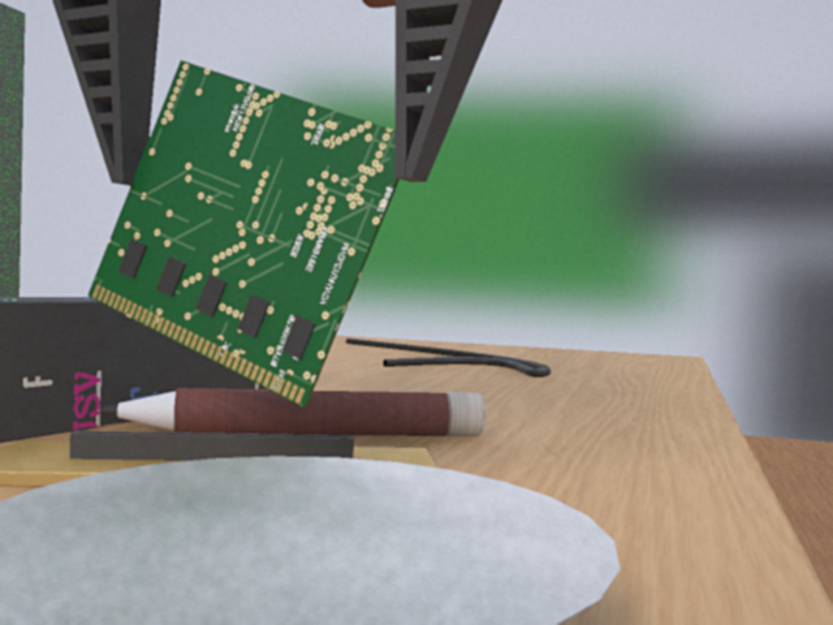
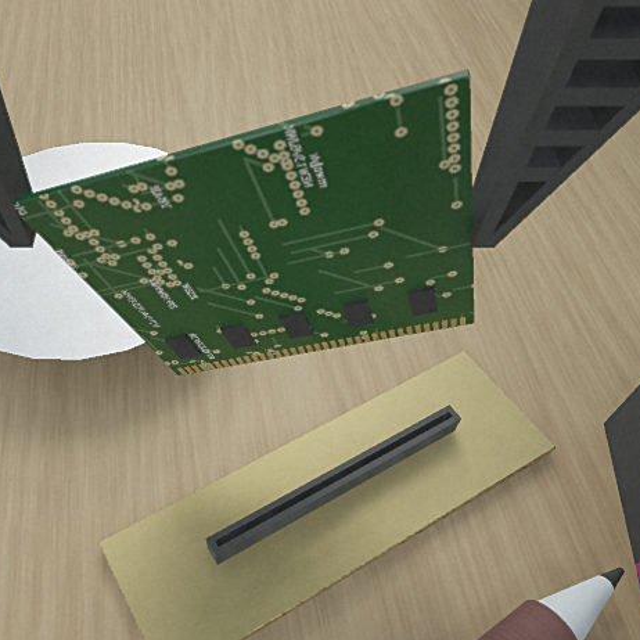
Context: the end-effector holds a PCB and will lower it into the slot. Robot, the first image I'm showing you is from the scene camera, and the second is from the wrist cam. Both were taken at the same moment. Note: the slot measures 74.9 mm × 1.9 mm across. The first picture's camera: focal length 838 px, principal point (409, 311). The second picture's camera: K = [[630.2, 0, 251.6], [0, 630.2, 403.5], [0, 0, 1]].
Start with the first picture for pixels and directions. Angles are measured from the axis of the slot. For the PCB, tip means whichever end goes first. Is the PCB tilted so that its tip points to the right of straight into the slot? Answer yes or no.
no
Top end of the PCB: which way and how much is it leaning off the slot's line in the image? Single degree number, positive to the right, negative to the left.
20°
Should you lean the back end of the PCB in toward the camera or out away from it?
away
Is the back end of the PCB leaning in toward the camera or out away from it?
toward
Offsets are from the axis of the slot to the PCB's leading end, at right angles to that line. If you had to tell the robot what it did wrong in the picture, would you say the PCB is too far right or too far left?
I'd say it's too far left.
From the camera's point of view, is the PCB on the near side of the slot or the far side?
The near side.
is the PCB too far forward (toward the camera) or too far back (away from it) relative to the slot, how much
too far forward, 21.7 mm
